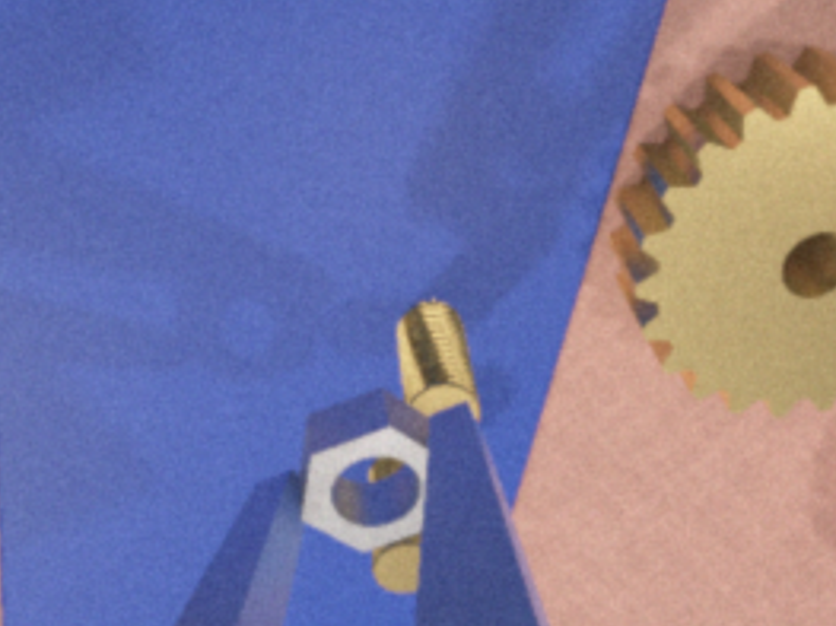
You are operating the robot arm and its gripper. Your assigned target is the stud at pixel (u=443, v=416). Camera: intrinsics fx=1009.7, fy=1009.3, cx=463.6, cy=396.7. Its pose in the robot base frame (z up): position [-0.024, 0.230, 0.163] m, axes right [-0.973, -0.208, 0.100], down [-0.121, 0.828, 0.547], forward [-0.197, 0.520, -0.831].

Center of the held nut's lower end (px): (368, 448)
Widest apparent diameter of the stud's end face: 74 px
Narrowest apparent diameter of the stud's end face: 61 px
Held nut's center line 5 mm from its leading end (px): (373, 473)
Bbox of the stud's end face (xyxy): [406, 384, 480, 446]
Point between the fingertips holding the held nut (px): (369, 454)
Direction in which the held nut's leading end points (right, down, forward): [-0.18, -0.56, 0.81]
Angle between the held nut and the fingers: 14.1 degrees
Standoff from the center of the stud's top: 7.1 mm
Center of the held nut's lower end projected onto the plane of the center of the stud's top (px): (367, 415)
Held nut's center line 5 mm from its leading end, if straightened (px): (369, 473)

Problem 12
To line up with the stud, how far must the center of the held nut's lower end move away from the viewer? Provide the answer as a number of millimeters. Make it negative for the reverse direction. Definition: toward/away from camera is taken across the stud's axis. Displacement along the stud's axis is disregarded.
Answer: 1.2

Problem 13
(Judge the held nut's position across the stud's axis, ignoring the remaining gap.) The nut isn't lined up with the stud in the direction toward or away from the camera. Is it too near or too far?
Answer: Too near

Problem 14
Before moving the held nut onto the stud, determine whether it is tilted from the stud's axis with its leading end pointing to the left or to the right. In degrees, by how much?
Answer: 4.5 degrees left

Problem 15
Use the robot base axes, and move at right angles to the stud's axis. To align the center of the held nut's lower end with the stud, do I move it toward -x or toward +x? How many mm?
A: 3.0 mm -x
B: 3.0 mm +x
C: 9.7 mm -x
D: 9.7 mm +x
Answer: C

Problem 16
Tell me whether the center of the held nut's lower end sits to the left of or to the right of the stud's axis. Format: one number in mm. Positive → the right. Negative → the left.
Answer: -9.7

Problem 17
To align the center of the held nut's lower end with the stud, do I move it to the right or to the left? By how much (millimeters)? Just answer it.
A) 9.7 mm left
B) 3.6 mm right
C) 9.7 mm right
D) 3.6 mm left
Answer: C

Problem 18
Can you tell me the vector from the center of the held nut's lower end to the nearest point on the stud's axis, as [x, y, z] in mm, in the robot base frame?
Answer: [-9.7, -1.3, 0.0]

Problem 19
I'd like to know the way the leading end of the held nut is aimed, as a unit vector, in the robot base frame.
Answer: [0.08, 0.00, -1.00]
